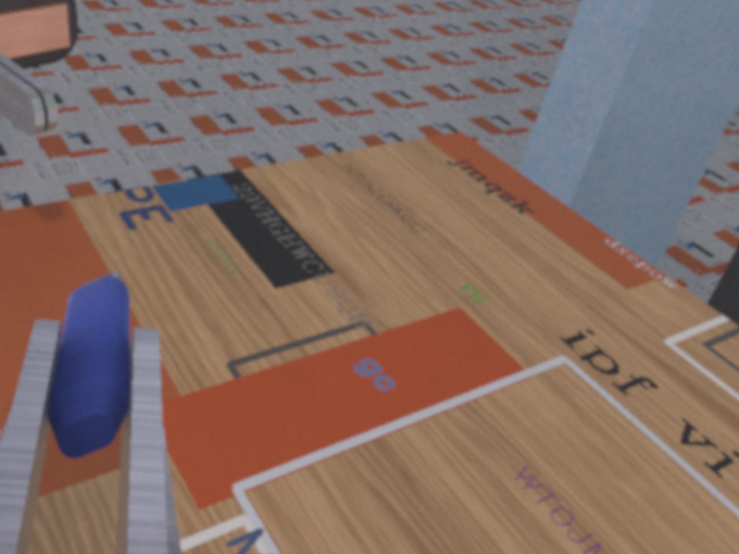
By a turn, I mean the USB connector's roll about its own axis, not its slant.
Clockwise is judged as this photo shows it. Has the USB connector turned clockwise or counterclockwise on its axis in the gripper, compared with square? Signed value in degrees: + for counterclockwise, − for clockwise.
+29
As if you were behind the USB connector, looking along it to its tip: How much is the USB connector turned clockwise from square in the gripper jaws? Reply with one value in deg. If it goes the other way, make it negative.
-29
